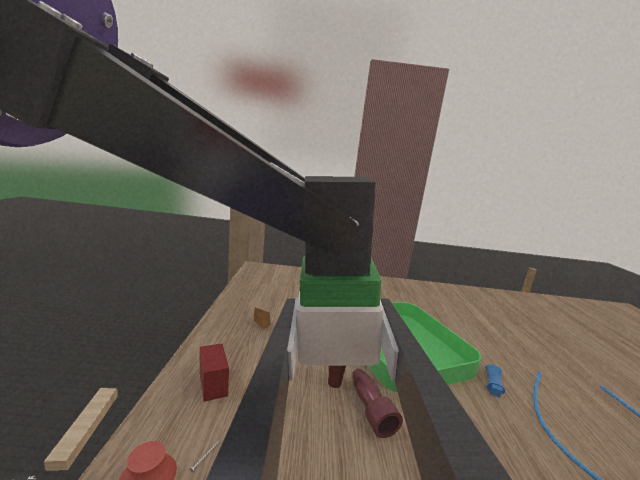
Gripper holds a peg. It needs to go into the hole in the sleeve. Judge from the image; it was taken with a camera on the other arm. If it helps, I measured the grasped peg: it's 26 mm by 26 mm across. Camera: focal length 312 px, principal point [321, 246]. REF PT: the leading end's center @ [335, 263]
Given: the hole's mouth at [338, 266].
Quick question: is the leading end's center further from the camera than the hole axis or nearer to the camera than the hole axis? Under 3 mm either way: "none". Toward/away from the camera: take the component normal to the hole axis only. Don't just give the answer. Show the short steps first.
Leading end at [335, 263], hole at [338, 266]
Gap along the axis ≈ 4.2 mm
Pushed straight in, it lands at [335, 272]
Its miss has a component of 6.2 px nearer to the camera
Scale that way ≈ 0.78 px/mm
Offset = 6.2 / 0.78 = 7.9 mm
Answer: nearer
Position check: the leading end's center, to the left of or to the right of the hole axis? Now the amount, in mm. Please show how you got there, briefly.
Leading end at [335, 263], hole at [338, 266]
Gap along the axis ≈ 4.2 mm
Pushed straight in, it lands at [335, 272]
Its miss has a component of 3.3 px to the left
Scale that way ≈ 2.24 px/mm
Offset = 3.3 / 2.24 = 1.5 mm
Answer: left, 1.5 mm
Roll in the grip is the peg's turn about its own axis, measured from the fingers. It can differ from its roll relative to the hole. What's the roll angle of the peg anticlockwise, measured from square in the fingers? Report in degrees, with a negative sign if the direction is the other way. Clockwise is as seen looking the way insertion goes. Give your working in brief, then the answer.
Across its leading end, its midline runs from [305, 263] to [365, 263]
Square in the fingers, that would run from [305, 263] to [365, 263]
So it's rolled about 0°
Answer: 0
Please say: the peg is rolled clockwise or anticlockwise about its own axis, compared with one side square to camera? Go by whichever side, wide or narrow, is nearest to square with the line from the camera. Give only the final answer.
anticlockwise
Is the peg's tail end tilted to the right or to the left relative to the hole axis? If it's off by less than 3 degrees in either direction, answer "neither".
neither
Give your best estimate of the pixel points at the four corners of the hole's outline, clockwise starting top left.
[310, 257], [363, 257], [371, 276], [308, 276]
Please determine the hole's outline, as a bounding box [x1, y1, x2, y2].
[308, 257, 371, 276]
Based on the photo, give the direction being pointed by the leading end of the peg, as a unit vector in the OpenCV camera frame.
[-0.01, 0.96, 0.29]
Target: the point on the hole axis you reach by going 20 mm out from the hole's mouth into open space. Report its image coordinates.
[339, 223]
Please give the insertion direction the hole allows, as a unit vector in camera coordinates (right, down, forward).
[0.00, 0.96, 0.28]
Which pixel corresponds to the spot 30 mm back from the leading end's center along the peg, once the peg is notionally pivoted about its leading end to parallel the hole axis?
[336, 192]
